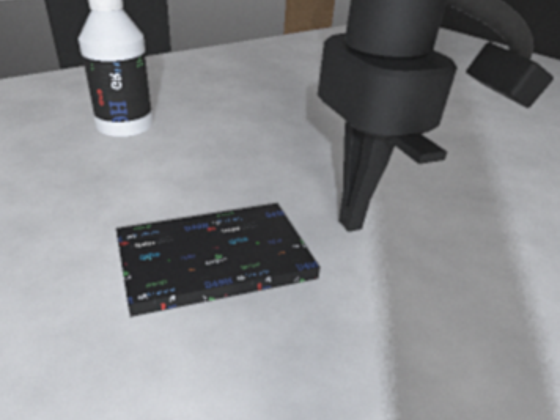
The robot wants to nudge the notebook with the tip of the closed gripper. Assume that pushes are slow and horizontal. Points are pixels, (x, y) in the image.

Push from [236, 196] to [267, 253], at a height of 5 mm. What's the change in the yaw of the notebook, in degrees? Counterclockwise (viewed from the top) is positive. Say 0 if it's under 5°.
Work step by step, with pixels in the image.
In the image, it goes mostly down.
The center of mass is at [213, 252].
The push's line passes right of the center of mass.
Pushing down, right of the center of mass, turns it clockwise.
Answer: -35
